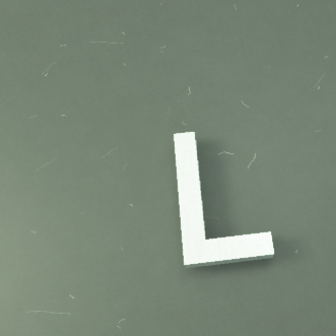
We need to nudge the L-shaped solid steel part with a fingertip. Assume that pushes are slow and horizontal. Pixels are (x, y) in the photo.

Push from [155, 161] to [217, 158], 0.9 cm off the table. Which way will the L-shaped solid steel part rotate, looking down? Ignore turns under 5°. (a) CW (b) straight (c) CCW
a
